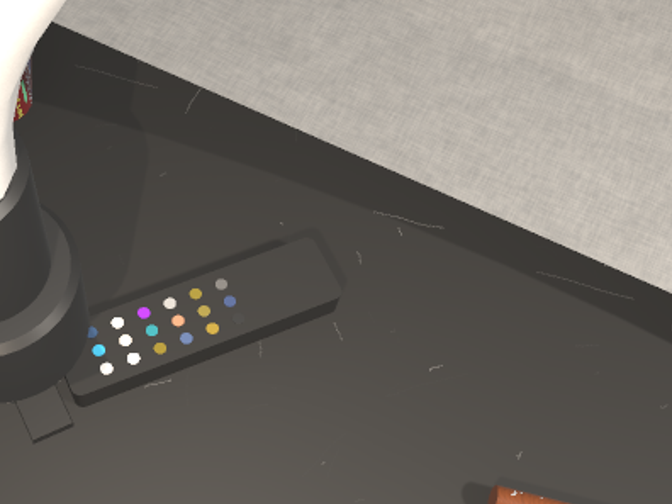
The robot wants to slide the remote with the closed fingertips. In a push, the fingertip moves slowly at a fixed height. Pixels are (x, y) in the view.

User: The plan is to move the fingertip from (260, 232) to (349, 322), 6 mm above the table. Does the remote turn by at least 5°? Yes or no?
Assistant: Yes
